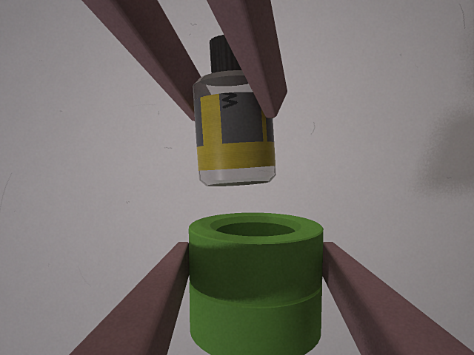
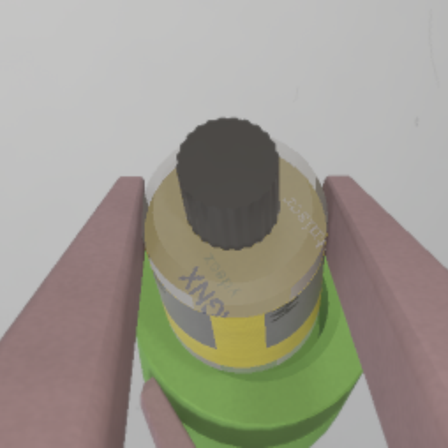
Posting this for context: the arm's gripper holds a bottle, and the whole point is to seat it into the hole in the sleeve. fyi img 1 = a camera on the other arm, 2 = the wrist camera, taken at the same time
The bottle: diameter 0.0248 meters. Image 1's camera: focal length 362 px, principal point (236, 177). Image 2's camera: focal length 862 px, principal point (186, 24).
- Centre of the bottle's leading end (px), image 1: (237, 183)
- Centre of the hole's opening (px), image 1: (255, 224)
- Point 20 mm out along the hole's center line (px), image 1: (255, 165)
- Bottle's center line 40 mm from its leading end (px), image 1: (229, 58)
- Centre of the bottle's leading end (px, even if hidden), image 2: (242, 296)
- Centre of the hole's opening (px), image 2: (255, 292)
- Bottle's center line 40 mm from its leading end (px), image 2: (229, 183)
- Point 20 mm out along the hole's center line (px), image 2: (262, 248)
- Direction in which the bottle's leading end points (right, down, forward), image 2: [0.09, 0.60, 0.79]
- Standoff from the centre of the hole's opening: 14.2 mm
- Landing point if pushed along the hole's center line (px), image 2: (238, 324)
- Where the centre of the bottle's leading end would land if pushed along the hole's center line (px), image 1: (237, 226)

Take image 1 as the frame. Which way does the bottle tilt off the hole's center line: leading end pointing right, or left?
Right

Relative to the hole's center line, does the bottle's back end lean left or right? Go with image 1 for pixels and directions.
Left

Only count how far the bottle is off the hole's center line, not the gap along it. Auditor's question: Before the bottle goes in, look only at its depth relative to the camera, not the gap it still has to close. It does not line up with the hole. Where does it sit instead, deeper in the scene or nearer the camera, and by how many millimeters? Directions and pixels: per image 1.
Nearer the camera, 3.1 mm

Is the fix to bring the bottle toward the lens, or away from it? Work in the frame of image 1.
Away from the lens, 3.1 mm.

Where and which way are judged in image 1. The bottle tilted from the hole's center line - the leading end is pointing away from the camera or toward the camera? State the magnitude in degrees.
Toward, 3°

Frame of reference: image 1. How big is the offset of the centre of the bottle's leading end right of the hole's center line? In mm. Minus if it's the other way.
-5.8

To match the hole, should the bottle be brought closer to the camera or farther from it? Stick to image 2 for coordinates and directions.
Farther

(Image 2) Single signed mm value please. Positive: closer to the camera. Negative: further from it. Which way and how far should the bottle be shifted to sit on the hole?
-6.2

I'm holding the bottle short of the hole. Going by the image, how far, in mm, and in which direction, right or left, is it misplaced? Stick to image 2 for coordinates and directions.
2.1 mm, left

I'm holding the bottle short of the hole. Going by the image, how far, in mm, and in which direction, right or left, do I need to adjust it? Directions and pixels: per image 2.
2.1 mm, right

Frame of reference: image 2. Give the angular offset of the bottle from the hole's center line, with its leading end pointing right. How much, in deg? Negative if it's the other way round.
5

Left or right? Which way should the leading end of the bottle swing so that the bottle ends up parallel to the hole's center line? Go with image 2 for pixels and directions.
Left
